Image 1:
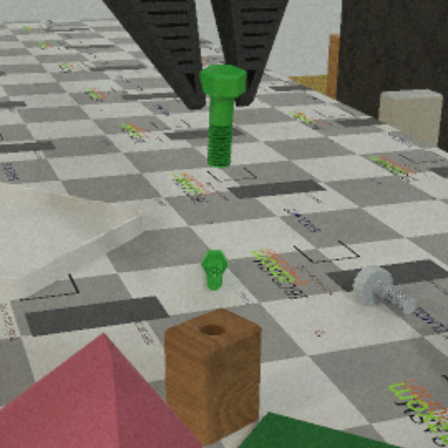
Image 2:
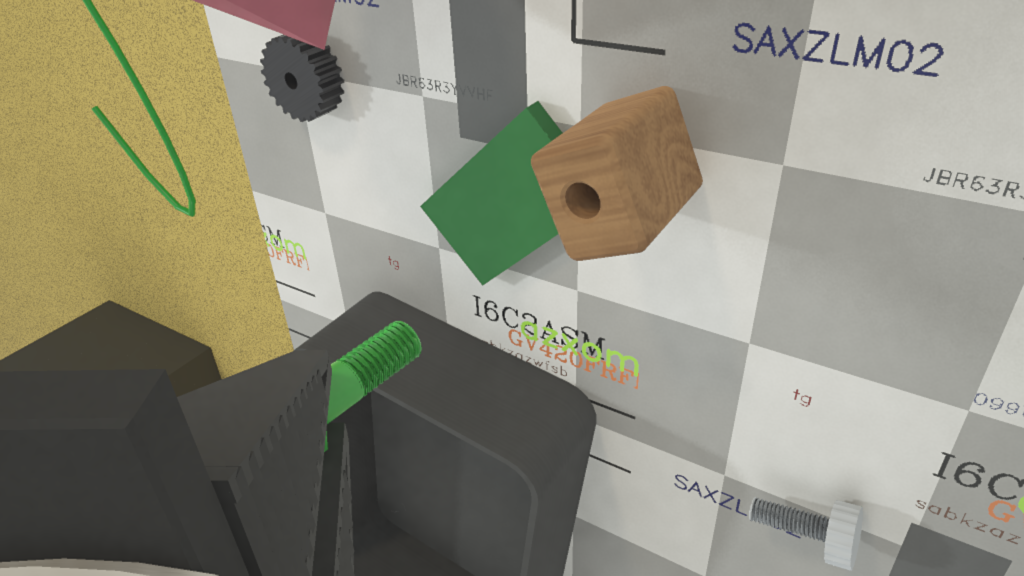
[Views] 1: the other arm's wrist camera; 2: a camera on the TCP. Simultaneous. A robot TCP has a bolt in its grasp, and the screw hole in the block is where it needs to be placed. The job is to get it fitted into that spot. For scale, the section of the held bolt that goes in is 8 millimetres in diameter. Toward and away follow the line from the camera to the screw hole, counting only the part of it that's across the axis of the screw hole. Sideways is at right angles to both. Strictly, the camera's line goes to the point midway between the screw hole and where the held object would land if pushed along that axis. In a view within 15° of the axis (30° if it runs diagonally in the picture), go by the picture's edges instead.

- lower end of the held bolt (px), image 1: (218, 163)
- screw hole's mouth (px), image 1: (212, 328)
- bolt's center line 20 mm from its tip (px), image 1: (221, 103)
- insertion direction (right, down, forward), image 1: [-0.02, 0.90, 0.43]
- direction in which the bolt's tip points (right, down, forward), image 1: [-0.06, 0.85, 0.52]
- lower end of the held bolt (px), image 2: (406, 338)
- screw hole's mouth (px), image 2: (580, 202)
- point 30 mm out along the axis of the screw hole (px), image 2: (515, 260)
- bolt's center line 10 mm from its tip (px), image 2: (366, 367)
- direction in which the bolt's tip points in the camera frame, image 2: [0.62, -0.46, 0.64]
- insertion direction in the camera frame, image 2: [0.53, -0.49, 0.69]
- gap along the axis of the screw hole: 61.6 mm
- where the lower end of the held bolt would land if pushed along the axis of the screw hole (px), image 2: (566, 200)
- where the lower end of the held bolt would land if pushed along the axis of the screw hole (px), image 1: (217, 332)
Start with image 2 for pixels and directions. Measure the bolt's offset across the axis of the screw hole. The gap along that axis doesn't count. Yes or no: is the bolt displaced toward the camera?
No
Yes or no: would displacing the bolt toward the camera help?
Yes
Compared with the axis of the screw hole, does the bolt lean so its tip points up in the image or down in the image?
down
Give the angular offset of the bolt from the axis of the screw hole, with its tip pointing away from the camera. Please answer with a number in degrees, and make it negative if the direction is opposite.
-4
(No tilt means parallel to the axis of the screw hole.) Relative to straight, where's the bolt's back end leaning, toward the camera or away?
It's leaning away from the camera.
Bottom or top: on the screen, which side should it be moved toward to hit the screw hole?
bottom
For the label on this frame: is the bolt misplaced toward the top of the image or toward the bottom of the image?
Top
